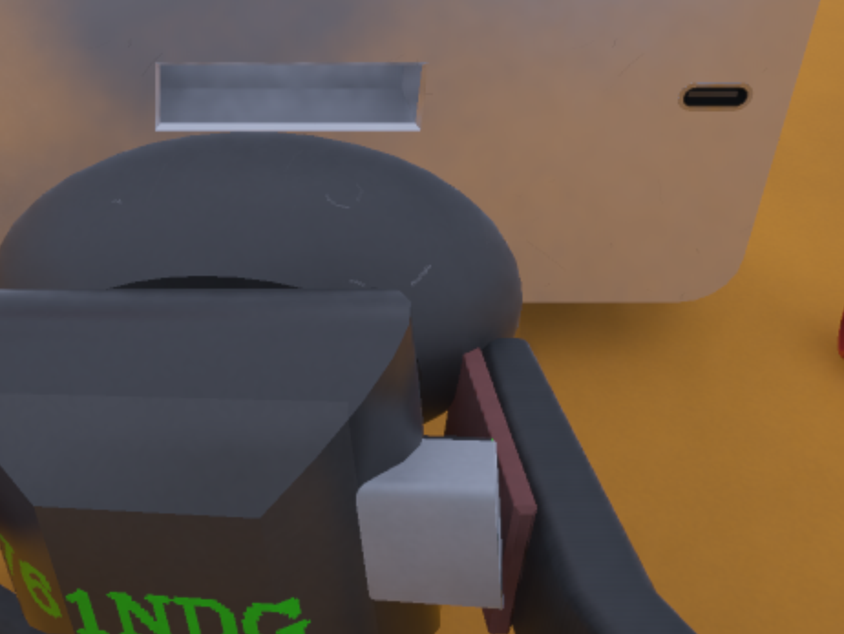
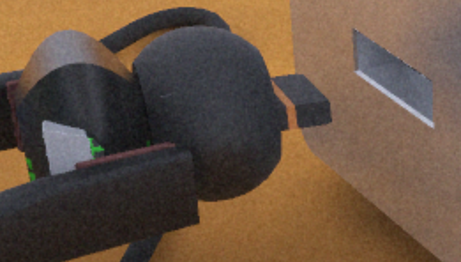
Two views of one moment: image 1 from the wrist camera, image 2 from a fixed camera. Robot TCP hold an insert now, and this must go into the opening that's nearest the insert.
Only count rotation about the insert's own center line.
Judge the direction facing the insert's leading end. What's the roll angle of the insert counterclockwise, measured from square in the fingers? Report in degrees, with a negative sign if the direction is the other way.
-10
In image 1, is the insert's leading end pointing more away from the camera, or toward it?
away
